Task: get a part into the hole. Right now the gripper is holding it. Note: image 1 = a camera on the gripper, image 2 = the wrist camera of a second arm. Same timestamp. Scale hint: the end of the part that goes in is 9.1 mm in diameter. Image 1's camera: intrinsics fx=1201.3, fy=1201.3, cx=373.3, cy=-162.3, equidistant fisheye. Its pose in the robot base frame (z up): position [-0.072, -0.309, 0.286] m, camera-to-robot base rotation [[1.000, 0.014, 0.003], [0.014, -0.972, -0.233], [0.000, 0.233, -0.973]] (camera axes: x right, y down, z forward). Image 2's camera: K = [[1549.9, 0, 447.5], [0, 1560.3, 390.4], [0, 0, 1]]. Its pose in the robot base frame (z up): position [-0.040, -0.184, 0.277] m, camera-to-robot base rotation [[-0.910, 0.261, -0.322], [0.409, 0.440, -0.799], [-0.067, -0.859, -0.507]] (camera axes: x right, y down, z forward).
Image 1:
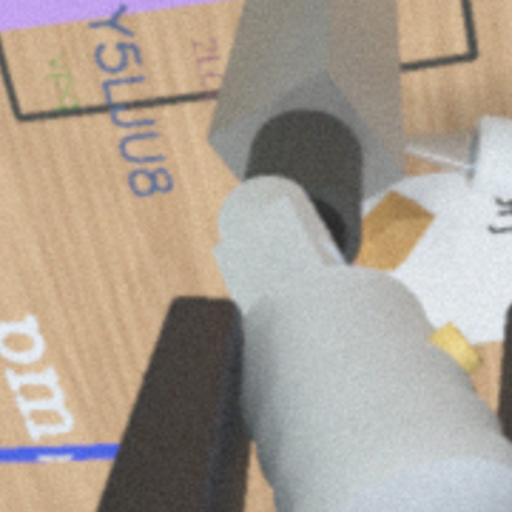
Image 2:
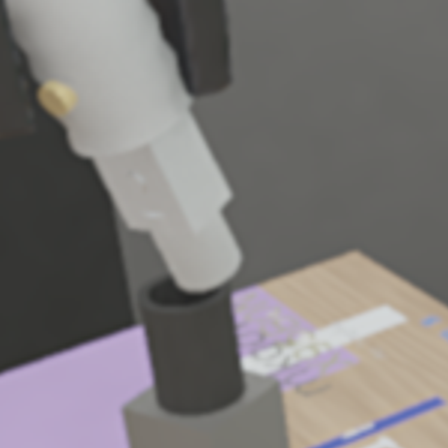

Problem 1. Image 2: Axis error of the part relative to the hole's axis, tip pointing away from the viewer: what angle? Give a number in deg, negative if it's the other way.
7.8

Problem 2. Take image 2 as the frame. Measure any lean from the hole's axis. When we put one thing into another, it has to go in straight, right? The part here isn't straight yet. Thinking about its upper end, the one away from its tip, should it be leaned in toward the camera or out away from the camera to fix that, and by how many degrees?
Out away from the camera, 7.8 degrees.

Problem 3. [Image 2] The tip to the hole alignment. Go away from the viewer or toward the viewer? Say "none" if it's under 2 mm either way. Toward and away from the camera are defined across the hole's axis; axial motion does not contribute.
away

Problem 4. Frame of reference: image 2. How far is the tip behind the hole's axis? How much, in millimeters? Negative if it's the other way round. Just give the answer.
-4

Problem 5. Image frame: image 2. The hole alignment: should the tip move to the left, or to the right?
left
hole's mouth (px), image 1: x=298, y=236
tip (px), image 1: x=264, y=216
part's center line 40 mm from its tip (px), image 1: x=392, y=476
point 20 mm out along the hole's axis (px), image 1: x=285, y=359
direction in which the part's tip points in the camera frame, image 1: [-0.29, -0.16, 0.94]
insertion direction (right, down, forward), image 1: [0.00, -0.23, 0.97]
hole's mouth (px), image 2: x=183, y=290
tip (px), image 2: x=209, y=269
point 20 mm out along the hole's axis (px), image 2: x=160, y=151
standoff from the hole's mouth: 4 mm
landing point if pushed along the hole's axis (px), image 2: x=214, y=299
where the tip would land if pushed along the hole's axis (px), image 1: x=268, y=193
